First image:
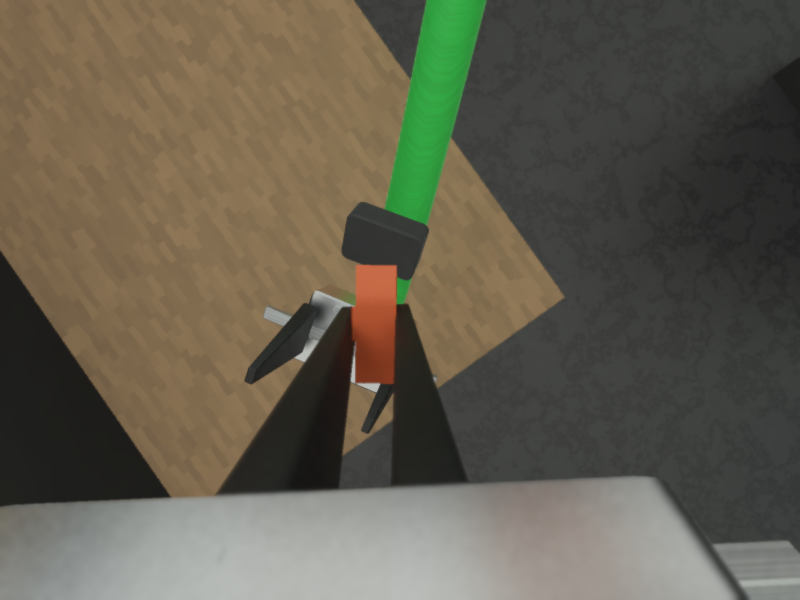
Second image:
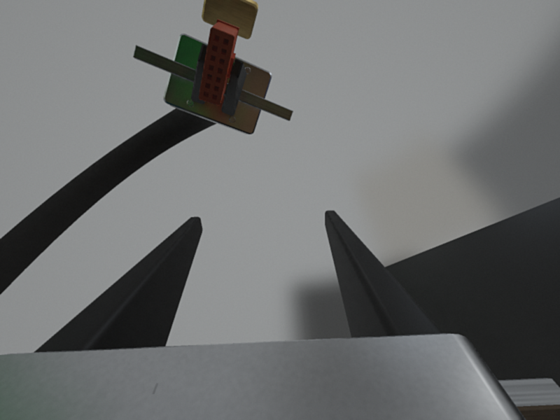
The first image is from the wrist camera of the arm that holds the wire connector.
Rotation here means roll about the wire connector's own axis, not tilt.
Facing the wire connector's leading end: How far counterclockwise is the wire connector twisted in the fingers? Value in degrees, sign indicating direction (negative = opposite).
3.7
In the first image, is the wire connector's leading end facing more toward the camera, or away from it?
away
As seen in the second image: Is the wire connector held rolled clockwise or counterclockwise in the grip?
counterclockwise
